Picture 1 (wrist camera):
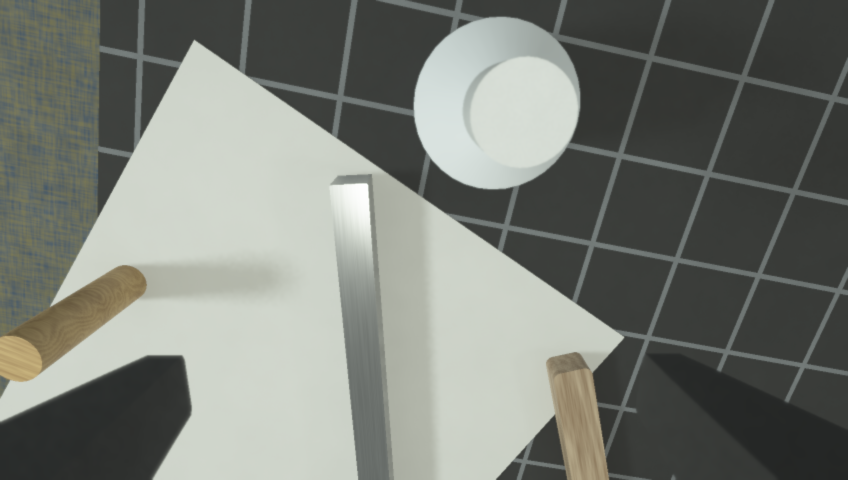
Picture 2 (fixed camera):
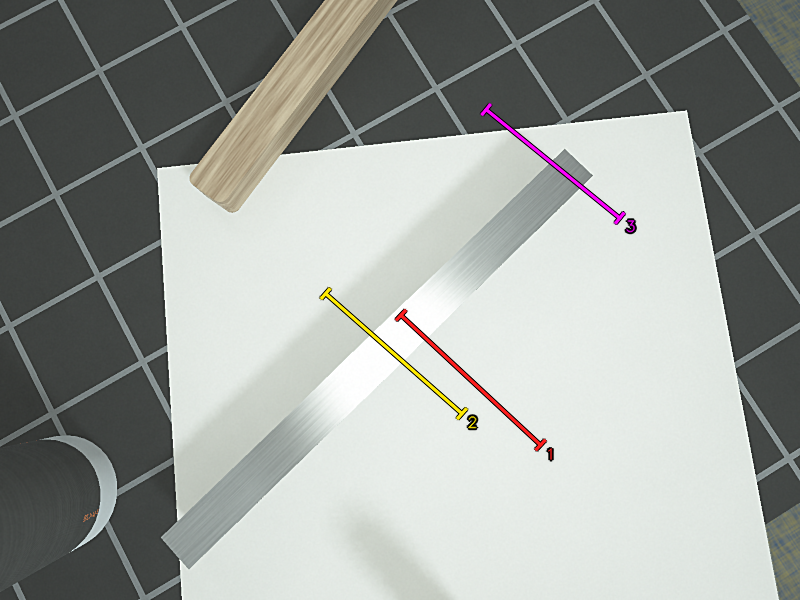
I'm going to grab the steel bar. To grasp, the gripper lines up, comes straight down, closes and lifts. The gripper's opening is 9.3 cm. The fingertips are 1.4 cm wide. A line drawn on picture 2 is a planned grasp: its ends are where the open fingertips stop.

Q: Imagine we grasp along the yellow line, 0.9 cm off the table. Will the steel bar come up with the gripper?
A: Yes
